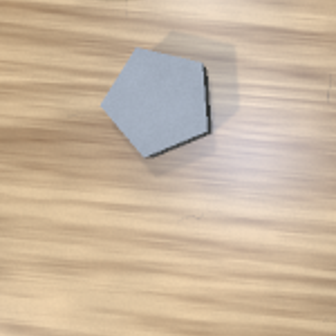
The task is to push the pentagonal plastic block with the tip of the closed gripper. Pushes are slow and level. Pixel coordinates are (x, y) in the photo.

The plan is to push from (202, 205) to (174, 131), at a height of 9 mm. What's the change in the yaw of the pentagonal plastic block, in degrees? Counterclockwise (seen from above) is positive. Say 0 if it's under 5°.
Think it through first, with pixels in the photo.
In the photo, it goes mostly up.
The center of mass is at (162, 103).
The push's line passes through the center of mass.
Pushing up, through the center of mass, slides it with almost no turn.
Answer: 0
